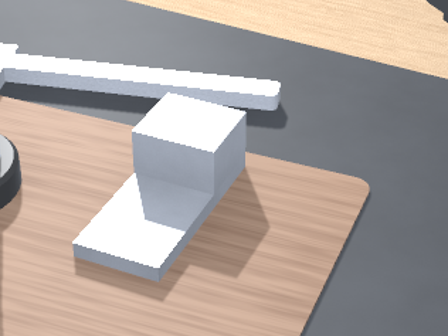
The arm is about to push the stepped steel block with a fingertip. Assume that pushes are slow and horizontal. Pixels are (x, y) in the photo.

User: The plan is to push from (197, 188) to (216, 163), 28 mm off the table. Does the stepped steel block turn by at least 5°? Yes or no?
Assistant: Yes
